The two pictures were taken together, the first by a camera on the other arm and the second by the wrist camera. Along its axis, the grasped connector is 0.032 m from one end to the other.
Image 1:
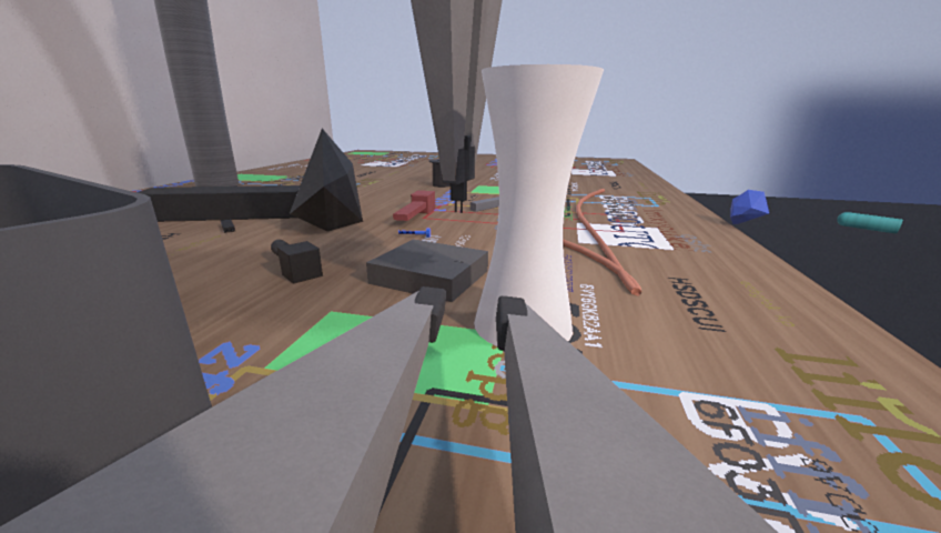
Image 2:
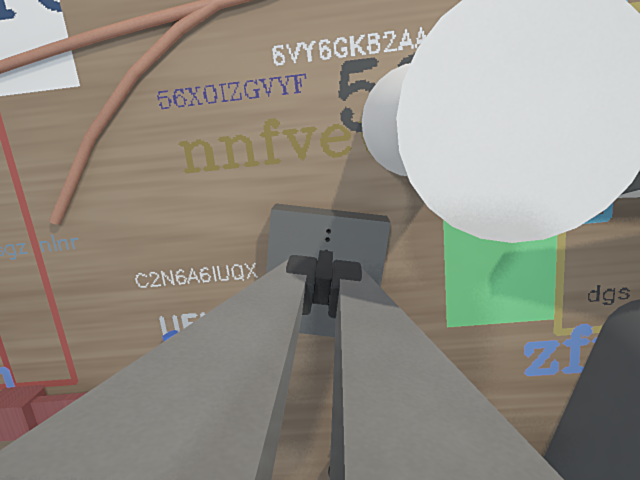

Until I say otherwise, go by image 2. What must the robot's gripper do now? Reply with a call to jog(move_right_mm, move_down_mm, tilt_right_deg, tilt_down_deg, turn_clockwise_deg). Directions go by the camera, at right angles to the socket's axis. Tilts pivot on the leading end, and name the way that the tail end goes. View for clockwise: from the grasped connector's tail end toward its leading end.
jog(0.0, 0.0, 0, 0, 0)
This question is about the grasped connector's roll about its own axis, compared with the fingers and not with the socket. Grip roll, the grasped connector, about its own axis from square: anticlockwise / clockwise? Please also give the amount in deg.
0 deg
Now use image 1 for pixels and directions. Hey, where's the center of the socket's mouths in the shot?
[458, 261]
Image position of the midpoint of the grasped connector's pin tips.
[458, 212]
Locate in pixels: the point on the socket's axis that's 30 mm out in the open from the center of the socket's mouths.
[458, 208]
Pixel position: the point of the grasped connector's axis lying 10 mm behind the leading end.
[458, 193]
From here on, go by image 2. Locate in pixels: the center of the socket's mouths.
[328, 235]
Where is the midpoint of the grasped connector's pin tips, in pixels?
[325, 256]
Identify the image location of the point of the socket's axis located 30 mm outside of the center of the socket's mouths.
[325, 258]
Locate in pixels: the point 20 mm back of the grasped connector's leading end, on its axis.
[323, 276]
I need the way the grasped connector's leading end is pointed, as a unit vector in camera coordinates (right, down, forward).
[0.05, -0.26, 0.96]
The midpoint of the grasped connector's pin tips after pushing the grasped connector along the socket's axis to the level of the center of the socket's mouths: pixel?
[328, 235]
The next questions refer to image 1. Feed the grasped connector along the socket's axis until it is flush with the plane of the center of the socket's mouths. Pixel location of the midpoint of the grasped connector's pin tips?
[458, 261]
